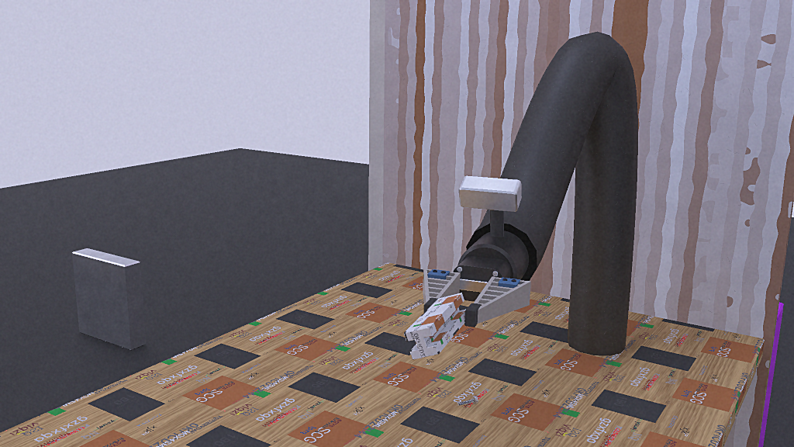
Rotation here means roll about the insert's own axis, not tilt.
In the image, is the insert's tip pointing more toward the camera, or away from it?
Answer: Toward
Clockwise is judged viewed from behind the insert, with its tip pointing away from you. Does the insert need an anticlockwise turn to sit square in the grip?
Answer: Yes
